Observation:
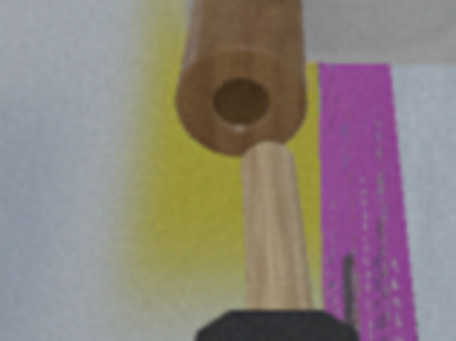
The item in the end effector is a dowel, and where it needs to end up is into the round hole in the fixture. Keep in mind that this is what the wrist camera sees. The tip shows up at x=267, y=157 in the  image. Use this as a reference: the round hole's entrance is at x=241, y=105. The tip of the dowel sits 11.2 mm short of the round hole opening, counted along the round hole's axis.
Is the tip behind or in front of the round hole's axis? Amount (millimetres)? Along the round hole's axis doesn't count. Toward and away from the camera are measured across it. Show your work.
Tip at x=267, y=157, round hole at x=241, y=105
Gap along the axis ≈ 11.2 mm
Pushed straight in, it lands at x=268, y=86
Its miss has a component of 19.4 px toward the viewer
Scale that way ≈ 6.51 px/mm
Offset = 19.4 / 6.51 = 3.0 mm
Answer: In front, 3.0 mm
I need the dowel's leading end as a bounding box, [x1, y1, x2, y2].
[248, 142, 285, 172]
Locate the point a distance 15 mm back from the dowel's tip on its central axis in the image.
x=278, y=292
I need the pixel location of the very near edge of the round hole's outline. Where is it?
x=242, y=80
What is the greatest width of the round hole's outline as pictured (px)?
57 px
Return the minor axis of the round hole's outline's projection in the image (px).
47 px
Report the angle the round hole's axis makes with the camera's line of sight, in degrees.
41°
